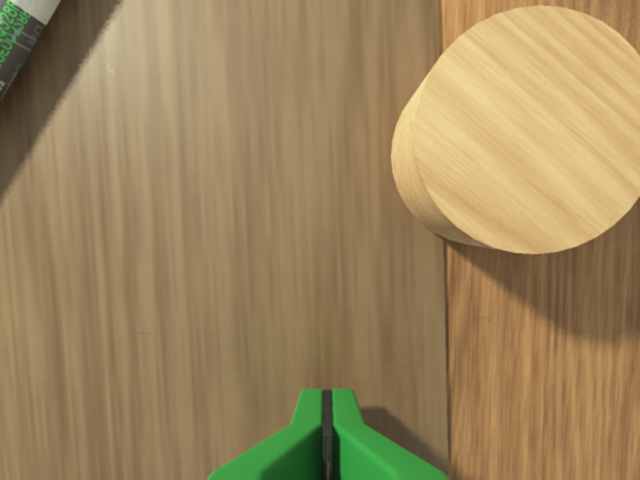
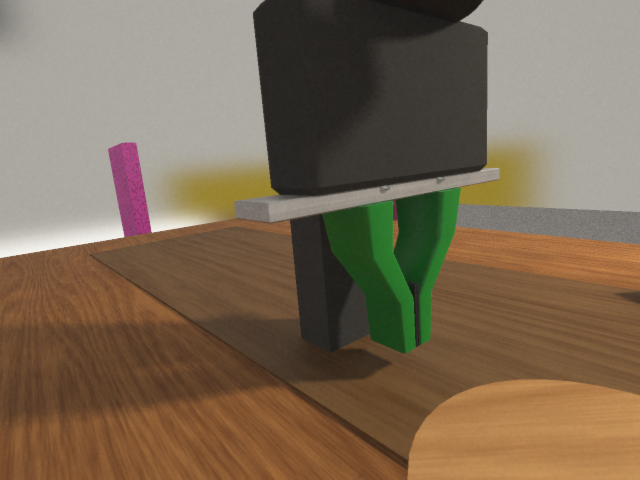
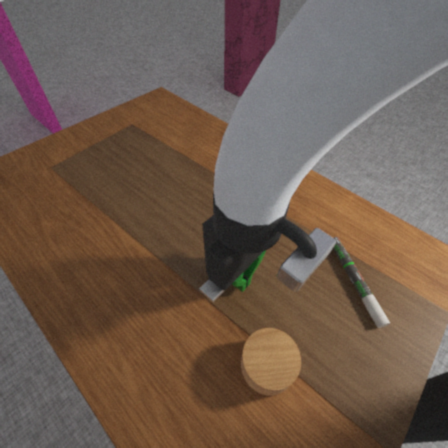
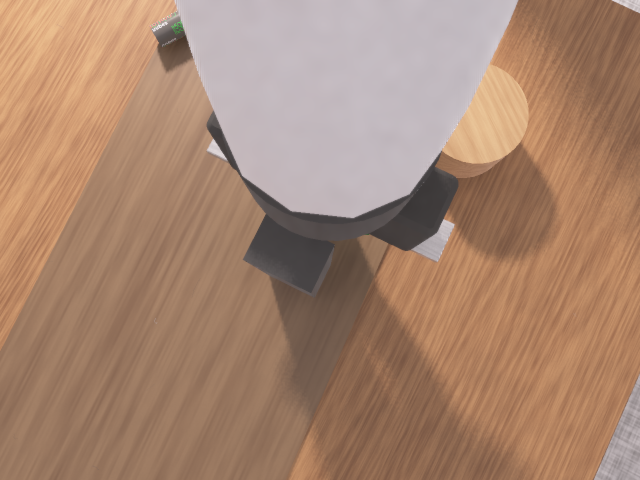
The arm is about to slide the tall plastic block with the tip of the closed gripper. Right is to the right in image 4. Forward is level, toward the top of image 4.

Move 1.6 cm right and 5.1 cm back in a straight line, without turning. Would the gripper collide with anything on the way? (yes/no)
yes
